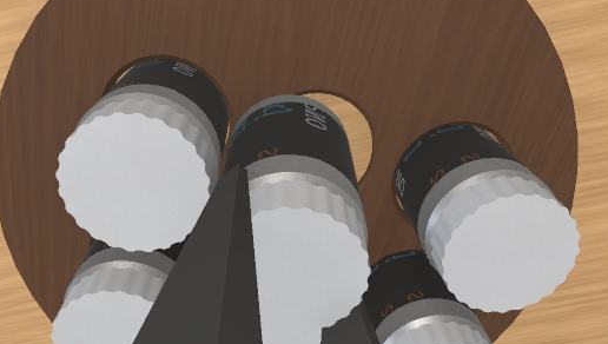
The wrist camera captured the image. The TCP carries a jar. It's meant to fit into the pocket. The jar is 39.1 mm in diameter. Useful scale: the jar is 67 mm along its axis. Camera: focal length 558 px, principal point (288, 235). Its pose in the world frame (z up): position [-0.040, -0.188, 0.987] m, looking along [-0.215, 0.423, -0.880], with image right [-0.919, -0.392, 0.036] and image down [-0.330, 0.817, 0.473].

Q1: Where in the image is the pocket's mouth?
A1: (315, 154)
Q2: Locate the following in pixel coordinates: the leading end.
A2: (289, 149)
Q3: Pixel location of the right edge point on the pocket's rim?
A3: (374, 143)
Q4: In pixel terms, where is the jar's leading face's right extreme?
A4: (342, 141)
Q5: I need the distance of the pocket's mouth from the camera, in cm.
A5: 19.1 cm
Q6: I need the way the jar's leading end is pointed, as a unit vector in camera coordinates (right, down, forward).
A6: [0.00, -0.56, 0.83]
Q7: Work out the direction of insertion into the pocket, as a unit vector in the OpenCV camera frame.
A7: [-0.04, -0.47, 0.88]
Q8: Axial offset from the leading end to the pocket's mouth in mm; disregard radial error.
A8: 3.6 mm
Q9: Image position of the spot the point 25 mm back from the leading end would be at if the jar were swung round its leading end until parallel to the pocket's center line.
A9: (292, 179)
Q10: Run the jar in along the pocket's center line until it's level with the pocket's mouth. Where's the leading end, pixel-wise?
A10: (288, 146)
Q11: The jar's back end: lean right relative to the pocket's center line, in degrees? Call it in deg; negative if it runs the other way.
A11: -3
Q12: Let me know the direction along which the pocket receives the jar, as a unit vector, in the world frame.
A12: [0.00, 0.00, -1.00]
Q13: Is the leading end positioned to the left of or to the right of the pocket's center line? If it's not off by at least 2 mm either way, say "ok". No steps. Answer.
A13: left
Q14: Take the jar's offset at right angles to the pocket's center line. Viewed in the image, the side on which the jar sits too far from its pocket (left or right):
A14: Left
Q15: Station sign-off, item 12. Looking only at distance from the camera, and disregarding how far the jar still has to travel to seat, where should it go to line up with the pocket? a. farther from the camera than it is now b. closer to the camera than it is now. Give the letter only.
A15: a
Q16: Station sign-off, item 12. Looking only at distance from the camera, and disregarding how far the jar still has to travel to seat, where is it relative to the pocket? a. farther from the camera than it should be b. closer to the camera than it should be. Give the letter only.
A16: b
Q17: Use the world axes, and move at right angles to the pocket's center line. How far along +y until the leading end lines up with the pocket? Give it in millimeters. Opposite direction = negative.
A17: -0.9
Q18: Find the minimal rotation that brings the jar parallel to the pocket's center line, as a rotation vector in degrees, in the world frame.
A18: [6, 0, 0]
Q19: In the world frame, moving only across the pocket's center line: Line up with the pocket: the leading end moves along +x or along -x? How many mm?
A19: 9.4 mm -x
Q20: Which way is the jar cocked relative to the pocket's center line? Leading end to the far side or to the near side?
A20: near side
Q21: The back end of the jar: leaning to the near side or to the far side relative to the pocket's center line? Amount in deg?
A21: 5 degrees to the far side
